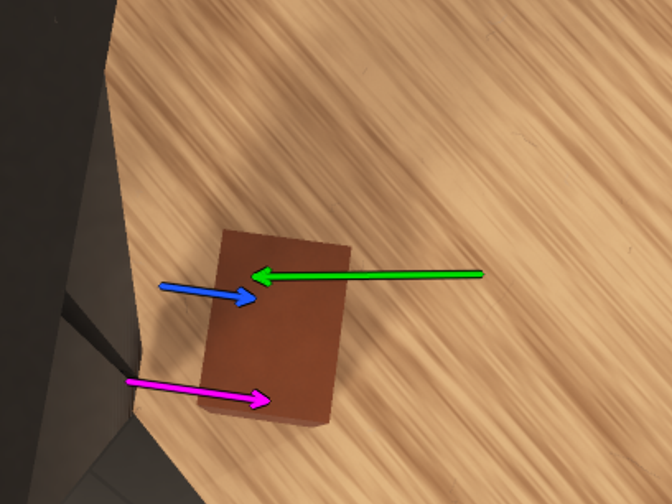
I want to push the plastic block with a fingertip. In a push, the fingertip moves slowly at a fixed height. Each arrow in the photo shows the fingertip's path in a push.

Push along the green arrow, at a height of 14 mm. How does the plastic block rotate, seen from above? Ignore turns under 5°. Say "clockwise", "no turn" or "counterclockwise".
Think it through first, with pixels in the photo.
The push goes from [480, 274] to [255, 276].
In the photo, it goes mostly left.
The center of mass is at [273, 339]. Projected to the push's height, it's at [272, 344].
The push's line passes above the center of mass.
Pushing left, above the center of mass, turns it counterclockwise.
Answer: counterclockwise
